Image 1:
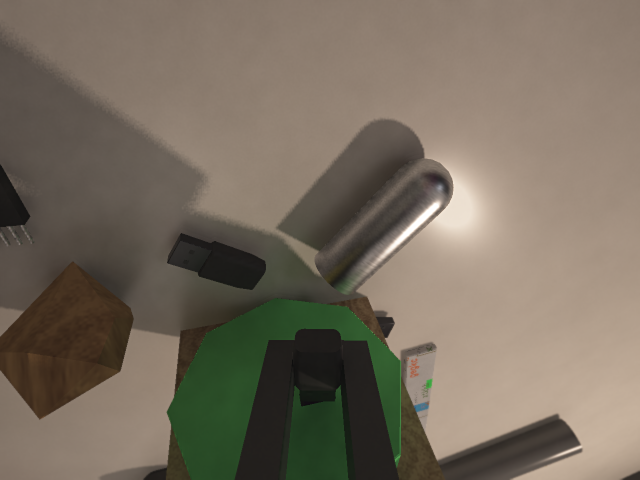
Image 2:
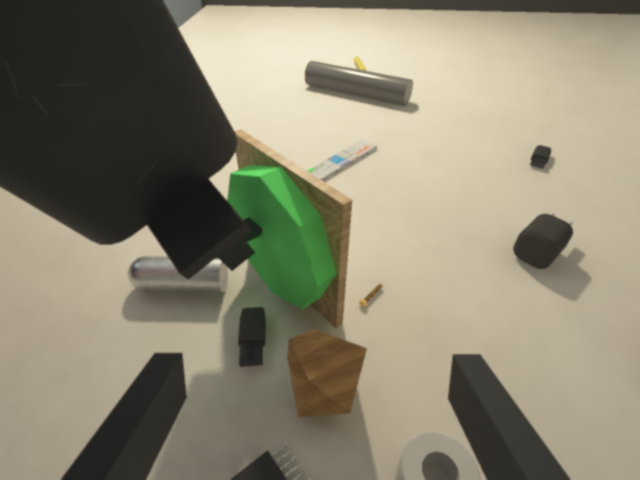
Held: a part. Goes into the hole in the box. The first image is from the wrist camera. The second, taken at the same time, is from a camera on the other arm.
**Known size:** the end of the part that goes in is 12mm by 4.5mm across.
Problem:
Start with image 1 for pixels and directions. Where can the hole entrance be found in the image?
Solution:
x=317, y=396

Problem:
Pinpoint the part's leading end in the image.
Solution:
x=317, y=395

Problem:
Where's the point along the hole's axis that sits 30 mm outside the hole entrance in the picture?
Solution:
x=314, y=344

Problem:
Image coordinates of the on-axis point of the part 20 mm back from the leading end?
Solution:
x=317, y=365

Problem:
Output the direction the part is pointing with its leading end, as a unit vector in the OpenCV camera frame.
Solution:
[-0.01, 0.75, 0.66]

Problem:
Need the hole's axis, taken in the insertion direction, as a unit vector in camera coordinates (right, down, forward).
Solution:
[0.02, 0.78, 0.62]

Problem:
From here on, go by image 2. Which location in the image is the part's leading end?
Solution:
x=255, y=226

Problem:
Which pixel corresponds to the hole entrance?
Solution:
x=256, y=226

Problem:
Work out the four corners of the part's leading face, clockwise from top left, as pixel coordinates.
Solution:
x=249, y=216, x=261, y=230, x=261, y=236, x=249, y=222

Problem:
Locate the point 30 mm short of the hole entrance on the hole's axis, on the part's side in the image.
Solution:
x=207, y=250

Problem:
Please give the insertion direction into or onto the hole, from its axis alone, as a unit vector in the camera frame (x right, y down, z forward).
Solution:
[0.75, -0.43, 0.50]

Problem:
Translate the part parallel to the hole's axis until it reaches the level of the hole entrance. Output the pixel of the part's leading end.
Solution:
x=256, y=226

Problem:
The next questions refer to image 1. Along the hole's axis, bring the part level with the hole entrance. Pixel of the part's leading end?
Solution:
x=317, y=395

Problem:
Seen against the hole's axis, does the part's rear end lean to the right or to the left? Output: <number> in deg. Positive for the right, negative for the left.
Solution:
1

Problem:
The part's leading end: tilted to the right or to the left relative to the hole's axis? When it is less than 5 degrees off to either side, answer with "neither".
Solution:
neither

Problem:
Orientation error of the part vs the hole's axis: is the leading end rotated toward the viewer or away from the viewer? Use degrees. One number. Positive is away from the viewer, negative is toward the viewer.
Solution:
3

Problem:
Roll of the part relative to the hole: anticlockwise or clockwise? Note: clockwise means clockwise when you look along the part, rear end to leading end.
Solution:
Clockwise
